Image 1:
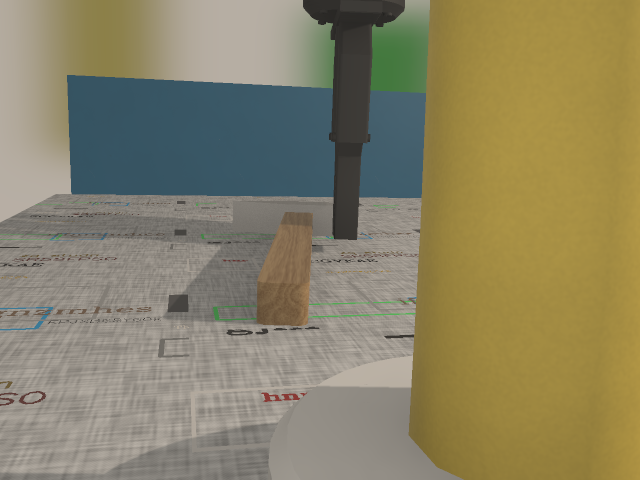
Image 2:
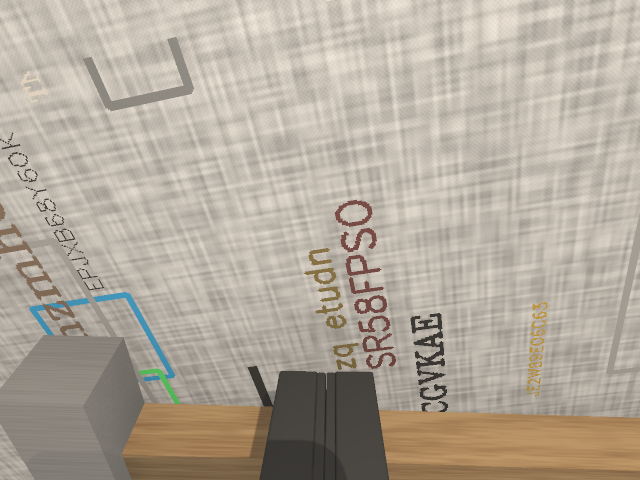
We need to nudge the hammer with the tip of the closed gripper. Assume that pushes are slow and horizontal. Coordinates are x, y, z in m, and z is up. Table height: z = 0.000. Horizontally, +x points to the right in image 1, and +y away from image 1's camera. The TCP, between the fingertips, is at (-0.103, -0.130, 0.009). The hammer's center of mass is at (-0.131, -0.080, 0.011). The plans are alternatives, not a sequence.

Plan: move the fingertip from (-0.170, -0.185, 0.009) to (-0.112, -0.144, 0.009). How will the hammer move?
It slides, and turns counterclockwise by about 30° (seen from above).

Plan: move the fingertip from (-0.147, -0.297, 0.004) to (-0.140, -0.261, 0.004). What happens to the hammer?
It slides along with almost no turn.

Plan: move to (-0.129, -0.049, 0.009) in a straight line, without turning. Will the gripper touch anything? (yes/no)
yes

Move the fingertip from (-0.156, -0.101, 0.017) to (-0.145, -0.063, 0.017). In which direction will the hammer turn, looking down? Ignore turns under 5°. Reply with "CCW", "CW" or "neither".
CW

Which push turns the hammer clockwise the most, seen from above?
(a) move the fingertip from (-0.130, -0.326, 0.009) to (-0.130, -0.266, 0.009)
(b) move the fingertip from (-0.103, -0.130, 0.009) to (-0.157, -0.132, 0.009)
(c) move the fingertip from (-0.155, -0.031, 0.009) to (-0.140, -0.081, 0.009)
(b)

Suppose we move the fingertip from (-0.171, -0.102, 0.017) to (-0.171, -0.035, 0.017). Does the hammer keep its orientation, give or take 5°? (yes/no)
no

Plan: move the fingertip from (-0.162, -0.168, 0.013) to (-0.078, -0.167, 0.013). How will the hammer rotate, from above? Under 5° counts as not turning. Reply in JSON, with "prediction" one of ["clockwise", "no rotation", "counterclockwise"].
{"prediction": "counterclockwise"}

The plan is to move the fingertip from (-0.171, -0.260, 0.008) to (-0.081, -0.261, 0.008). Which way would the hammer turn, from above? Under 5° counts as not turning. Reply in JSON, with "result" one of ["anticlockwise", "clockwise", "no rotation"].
{"result": "anticlockwise"}

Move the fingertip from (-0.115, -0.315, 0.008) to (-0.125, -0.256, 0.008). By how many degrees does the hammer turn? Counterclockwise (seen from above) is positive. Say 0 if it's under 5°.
0

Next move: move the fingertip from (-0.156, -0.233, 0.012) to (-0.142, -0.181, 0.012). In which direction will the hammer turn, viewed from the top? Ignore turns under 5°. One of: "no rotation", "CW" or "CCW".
no rotation

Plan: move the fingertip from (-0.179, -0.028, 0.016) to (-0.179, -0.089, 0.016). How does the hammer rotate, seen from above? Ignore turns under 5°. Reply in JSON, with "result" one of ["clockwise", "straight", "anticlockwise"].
{"result": "anticlockwise"}

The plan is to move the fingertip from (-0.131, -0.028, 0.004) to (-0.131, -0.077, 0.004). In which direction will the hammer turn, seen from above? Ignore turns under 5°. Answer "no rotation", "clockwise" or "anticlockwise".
no rotation

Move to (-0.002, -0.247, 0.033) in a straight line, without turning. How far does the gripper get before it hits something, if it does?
All the way
